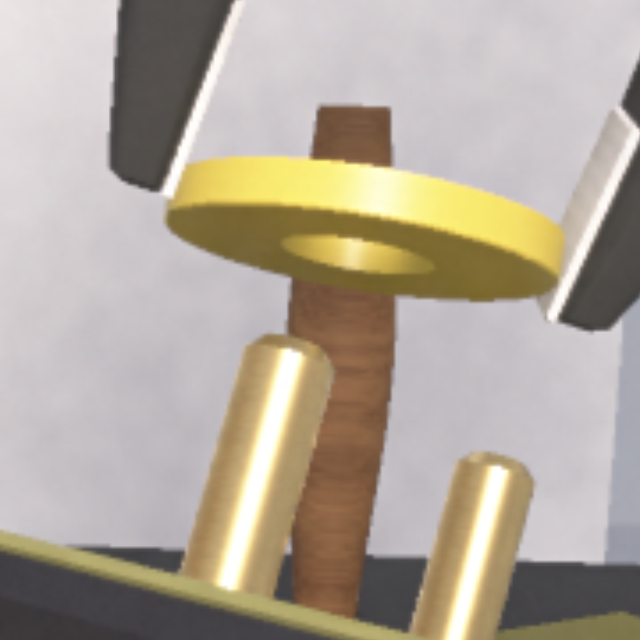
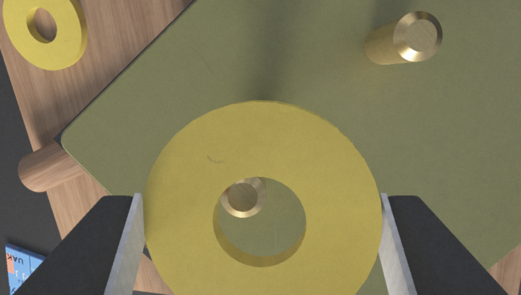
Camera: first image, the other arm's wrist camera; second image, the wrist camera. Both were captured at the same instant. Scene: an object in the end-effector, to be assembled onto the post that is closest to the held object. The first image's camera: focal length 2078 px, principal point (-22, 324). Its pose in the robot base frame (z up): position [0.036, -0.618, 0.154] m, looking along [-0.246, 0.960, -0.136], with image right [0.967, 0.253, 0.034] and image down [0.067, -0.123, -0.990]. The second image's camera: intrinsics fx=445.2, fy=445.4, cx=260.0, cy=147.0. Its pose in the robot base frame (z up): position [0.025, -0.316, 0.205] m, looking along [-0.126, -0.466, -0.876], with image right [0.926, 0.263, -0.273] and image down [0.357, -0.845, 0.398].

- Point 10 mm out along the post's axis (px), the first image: (316, 262)
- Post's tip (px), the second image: (242, 197)
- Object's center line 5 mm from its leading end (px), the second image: (259, 222)
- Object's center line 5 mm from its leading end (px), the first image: (364, 214)
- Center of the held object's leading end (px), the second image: (261, 214)
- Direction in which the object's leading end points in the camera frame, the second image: [0.10, -0.17, 0.98]
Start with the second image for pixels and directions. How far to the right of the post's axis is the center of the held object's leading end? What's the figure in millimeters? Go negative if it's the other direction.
4.4
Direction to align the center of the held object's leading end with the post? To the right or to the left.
Left
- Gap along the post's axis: 12.2 mm
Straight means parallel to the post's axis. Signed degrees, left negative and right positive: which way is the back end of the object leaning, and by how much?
-6°
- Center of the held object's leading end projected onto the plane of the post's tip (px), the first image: (329, 353)
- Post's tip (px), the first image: (293, 342)
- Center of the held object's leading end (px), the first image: (357, 255)
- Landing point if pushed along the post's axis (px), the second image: (261, 197)
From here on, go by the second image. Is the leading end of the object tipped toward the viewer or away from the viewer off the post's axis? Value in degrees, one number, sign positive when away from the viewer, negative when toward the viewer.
-1
